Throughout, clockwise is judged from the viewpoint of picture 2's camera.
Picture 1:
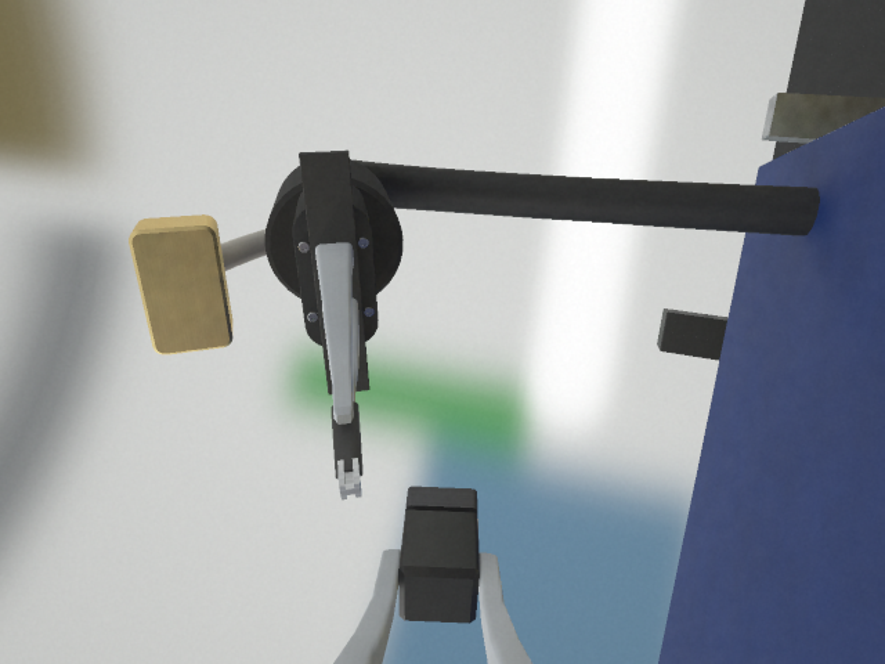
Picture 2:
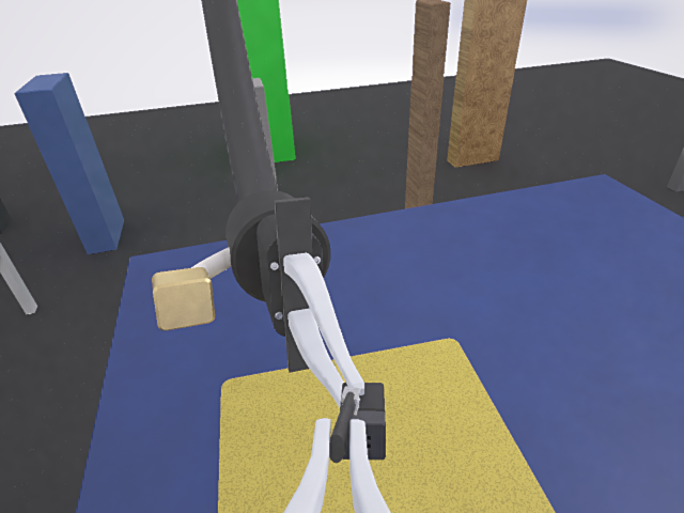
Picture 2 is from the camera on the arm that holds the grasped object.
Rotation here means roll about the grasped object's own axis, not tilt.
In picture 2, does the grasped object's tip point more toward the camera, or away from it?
Away
